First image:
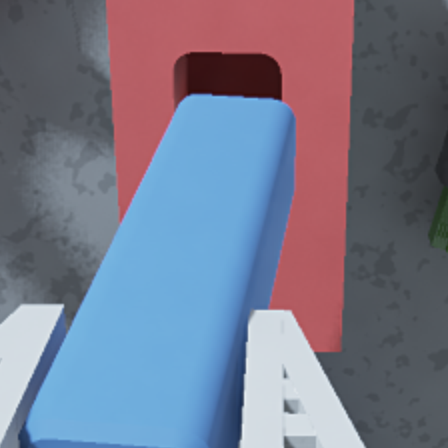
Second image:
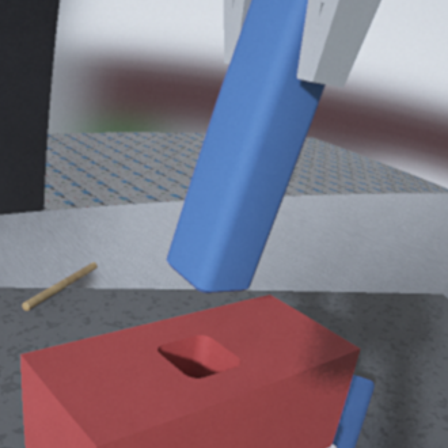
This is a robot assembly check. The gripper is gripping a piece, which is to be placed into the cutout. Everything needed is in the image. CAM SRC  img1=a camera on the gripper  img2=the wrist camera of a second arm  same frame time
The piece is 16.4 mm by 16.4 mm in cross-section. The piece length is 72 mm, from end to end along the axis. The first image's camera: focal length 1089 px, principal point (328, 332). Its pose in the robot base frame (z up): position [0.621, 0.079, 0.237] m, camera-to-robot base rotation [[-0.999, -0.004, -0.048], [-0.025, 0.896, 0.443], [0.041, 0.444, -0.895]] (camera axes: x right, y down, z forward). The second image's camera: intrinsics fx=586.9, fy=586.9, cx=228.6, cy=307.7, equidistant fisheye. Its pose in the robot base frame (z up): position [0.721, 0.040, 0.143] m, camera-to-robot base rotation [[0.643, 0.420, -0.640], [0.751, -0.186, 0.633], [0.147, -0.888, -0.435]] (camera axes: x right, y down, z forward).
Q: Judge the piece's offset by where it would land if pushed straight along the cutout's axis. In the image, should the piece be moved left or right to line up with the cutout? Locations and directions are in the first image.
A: Left
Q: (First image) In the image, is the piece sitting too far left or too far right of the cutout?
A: Right
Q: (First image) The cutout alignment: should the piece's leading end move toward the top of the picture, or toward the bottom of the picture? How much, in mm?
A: 1 mm up
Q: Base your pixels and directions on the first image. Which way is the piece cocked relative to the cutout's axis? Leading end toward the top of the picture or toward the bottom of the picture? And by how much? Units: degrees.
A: 7° up
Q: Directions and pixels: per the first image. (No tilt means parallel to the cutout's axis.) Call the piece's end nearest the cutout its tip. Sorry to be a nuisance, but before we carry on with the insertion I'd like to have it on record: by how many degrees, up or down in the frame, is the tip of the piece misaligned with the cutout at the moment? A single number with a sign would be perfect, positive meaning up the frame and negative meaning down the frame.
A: +7°
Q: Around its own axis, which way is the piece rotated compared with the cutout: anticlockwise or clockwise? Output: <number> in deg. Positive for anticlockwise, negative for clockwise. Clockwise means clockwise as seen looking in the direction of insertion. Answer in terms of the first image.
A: -1
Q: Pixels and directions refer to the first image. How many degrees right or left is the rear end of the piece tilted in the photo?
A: 6° left.
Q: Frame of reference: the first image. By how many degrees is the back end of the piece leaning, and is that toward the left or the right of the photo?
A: 6°, toward the left.
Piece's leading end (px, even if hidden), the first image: (237, 149)
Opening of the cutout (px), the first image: (227, 106)
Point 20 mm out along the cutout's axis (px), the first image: (221, 144)
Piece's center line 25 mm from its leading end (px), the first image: (208, 236)
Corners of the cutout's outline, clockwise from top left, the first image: (171, 51), (282, 53), (281, 159), (175, 158)
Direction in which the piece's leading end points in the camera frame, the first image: [0.07, -0.55, 0.83]
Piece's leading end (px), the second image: (206, 276)
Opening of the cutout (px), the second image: (199, 355)
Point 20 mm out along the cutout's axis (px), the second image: (210, 281)
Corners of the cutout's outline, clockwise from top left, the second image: (152, 347), (204, 333), (246, 363), (192, 381)
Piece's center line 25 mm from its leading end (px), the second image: (241, 177)
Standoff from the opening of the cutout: 20 mm
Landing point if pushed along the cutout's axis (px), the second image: (196, 350)
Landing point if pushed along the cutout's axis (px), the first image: (242, 111)
